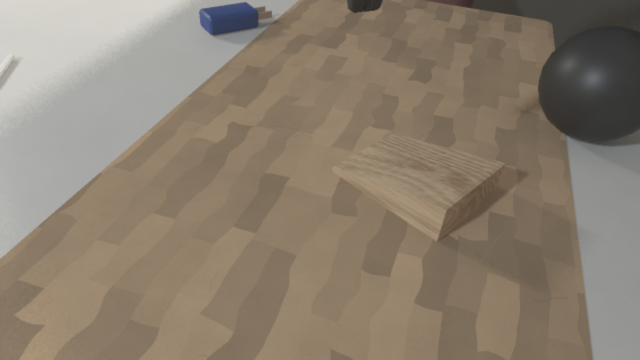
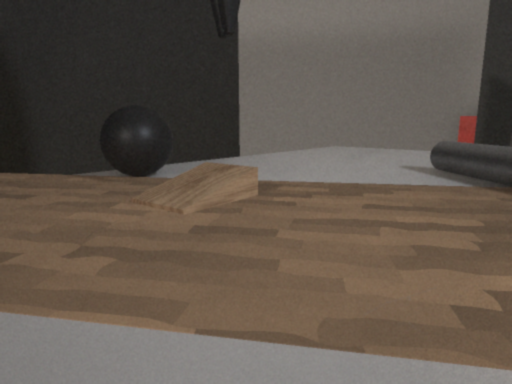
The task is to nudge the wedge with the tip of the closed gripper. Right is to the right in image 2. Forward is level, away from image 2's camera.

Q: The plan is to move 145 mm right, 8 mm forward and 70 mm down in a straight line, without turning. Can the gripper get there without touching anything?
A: Yes
